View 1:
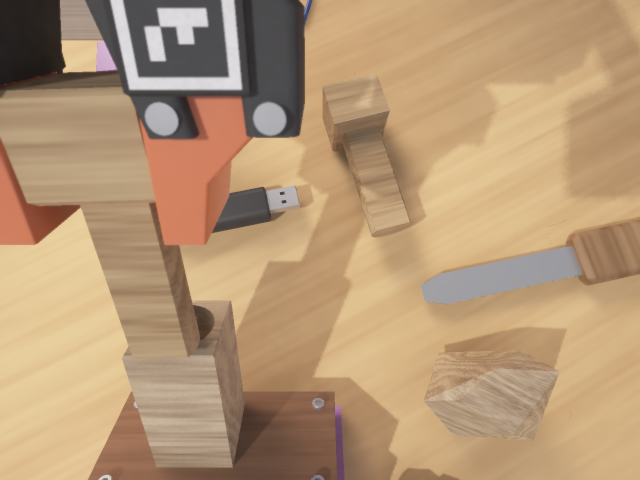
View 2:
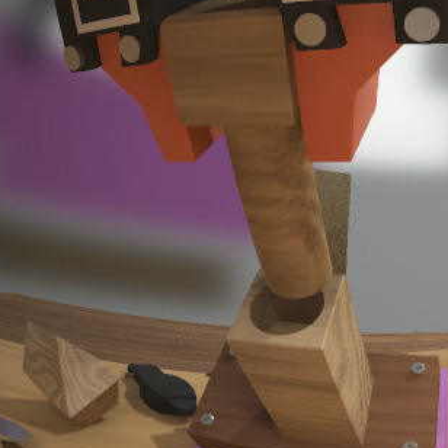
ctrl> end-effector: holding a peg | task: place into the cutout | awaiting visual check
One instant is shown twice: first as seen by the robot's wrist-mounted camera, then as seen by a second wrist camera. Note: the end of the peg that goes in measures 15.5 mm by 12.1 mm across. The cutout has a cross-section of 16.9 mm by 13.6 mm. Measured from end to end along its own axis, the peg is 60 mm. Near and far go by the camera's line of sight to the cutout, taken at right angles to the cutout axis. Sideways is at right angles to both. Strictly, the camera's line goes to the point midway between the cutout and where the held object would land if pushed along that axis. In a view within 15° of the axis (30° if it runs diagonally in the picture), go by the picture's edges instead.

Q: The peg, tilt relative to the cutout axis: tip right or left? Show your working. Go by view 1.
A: Tip at (166, 344)
50 mm back along its center line: (107, 135)
If it were straight, that would be at (116, 135)
The difference has a component of 8.6 px left
At about 6.14 px/mm, that's 8.6 / 6.14 = 1.4 mm
Its back end leans asin(1.4 / 50) = 2° that way, so its tip points right
So: right

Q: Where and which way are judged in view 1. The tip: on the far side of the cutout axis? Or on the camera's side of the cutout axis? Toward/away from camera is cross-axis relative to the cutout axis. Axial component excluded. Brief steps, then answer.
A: View 1: tip at (166, 344), cutout at (181, 325)
View 2: tip at (298, 273), cutout at (286, 305)
Let g be the gap along the axis, d the offset away from view 1's camera, and s the offset to the right in view 1
s ≈ -4.2 mm
In view 1 it looks -3.4 mm out along the axis: 0.78 g + 0.62 d + 0.01 s = -3.4
In view 2 it looks 5.6 mm out along the axis: 0.72 g - 0.68 d + 0.09 s = 5.6
Solving: g = 1.5 mm, d = -7.2 mm
So: camera's side
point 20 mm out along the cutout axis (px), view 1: (167, 259)
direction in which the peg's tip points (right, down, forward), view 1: [0.03, 0.87, 0.49]
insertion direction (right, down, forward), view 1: [0.00, 0.87, 0.49]
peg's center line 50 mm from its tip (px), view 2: (253, 53)
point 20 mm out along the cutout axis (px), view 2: (261, 231)
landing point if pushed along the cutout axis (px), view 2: (300, 278)
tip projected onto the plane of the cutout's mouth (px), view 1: (167, 348)

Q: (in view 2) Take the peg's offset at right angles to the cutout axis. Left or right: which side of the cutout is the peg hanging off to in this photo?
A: right

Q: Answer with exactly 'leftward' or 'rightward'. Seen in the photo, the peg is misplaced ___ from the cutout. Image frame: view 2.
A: rightward
